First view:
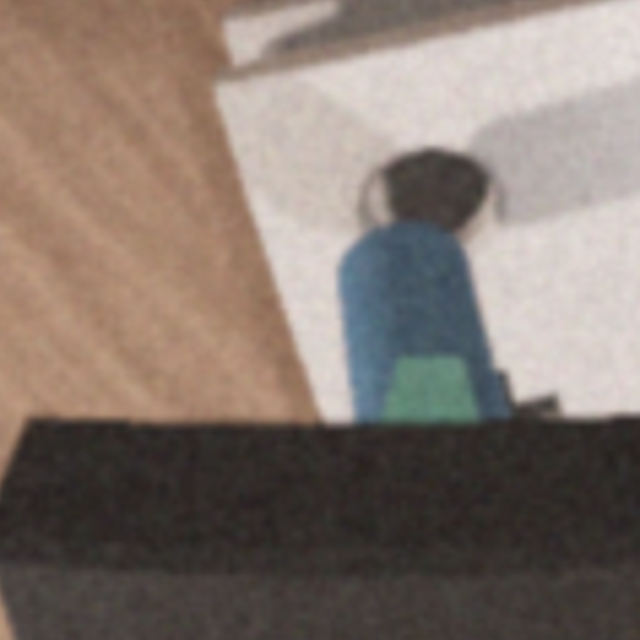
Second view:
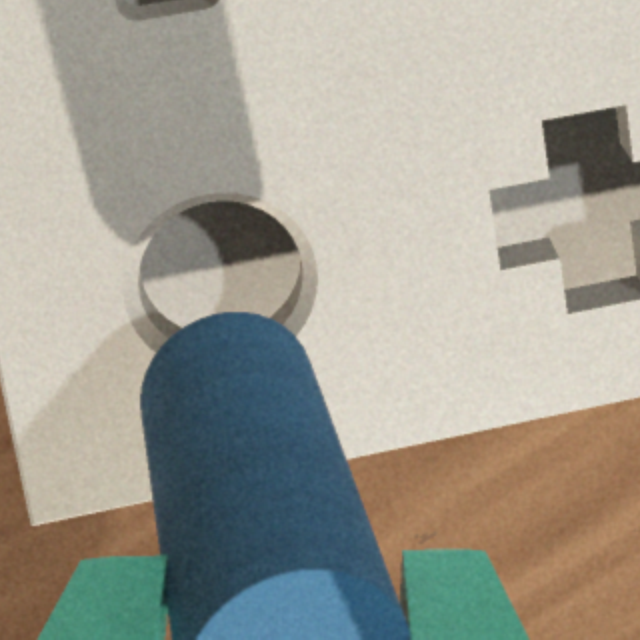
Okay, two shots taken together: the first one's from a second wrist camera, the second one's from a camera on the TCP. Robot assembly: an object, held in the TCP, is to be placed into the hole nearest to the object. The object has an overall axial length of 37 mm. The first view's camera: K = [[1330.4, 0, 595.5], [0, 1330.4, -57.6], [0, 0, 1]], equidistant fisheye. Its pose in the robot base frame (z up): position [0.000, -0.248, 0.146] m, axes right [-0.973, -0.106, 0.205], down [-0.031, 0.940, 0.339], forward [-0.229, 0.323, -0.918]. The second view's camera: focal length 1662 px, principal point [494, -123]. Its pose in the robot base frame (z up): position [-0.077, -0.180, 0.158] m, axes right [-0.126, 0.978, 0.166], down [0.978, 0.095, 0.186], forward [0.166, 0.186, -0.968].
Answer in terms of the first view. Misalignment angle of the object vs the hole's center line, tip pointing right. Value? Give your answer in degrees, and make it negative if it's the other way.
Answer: -1.0

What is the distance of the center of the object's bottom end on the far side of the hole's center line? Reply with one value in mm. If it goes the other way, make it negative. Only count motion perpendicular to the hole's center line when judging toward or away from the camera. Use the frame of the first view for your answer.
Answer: 0.1

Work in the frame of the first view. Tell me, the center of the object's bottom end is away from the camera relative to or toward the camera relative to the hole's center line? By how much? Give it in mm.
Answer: Away, 0.1 mm

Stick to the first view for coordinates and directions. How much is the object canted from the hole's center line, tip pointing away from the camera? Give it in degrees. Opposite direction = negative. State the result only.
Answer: -5.9

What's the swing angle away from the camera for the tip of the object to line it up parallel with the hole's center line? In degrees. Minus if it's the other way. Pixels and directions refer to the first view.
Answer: 5.9
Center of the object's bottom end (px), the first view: [403, 275]
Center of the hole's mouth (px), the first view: [432, 209]
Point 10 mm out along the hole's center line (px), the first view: [441, 259]
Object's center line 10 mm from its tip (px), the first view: [415, 341]
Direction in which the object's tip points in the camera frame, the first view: [-0.23, -0.43, 0.87]
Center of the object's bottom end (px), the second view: [228, 393]
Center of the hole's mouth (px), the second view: [221, 283]
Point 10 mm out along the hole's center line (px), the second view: [222, 336]
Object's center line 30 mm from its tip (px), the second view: [282, 611]
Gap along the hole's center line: 11.6 mm
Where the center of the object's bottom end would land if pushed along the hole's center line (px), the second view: [226, 328]
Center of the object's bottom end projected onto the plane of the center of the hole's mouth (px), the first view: [395, 215]
